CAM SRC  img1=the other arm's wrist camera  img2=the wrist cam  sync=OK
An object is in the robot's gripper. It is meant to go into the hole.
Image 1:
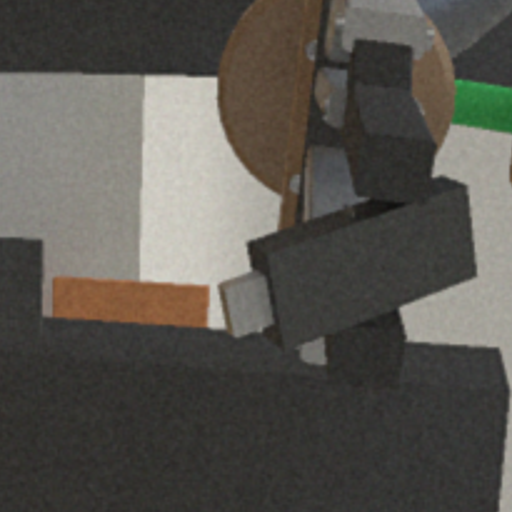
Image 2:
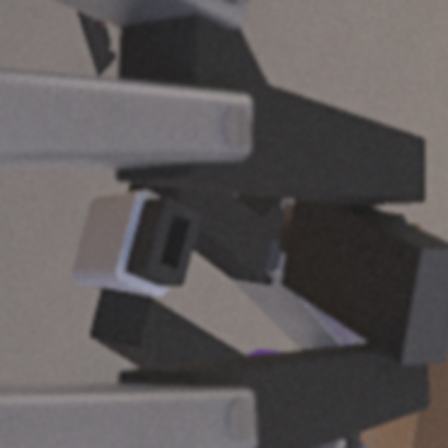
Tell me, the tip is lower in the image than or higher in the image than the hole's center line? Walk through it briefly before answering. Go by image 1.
Tip at (225, 311), hole at (39, 287)
Gap along the axis ≈ 26.1 mm
Pushed straight in, it lands at (42, 307)
Its miss has a component of 20.2 px toward the bottom of the picture
Scale that way ≈ 7.22 px/mm
Offset = 20.2 / 7.22 = 2.8 mm
Answer: Lower
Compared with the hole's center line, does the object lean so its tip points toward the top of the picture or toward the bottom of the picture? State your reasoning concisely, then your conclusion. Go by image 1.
Tip at (225, 311)
30 mm back along its center line: (402, 246)
If it were straight, that would be at (418, 315)
The difference has a component of 68.1 px toward the top of the picture
At about 6.65 px/mm, that's 68.1 / 6.65 = 10.2 mm
Its tail end leans asin(10.2 / 30) = 20° that way, so its tip points toward the bottom of the picture
Answer: Down
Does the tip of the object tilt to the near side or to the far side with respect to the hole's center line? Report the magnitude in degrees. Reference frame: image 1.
5° to the near side
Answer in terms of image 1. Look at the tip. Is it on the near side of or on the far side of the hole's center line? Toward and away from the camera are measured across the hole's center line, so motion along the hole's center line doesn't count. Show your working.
Image 1: tip at (225, 311), hole at (39, 287)
Image 2: tip at (289, 225), hole at (175, 241)
Let g be the gap along the axis, d the offset away from image 1's camera, and s the offset downward in image 1
s ≈ 2.8 mm
In image 1 it looks 26.3 mm out along the axis: 0.99 g - 0.12 d = 26.3
In image 2 it looks 17.9 mm out along the axis: 0.55 g - 0.77 d + 0.32 s = 17.9
Solving: g = 26.2 mm, d = -3.4 mm
Answer: Near side
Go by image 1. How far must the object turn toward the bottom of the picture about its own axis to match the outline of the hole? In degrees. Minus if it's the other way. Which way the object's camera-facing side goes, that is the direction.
-19
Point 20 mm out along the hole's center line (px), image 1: (178, 290)
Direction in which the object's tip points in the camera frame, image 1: [-0.89, 0.32, -0.32]
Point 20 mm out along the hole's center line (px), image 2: (245, 236)
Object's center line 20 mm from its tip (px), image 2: (353, 261)
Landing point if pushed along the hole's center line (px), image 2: (195, 232)
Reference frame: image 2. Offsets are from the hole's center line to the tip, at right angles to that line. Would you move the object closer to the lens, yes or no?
Yes
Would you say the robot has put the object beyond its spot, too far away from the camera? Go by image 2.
Yes
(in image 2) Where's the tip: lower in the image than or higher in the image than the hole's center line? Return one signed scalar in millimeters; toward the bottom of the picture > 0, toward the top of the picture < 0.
-1.3
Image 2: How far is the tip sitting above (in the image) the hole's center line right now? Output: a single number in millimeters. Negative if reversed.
1.3
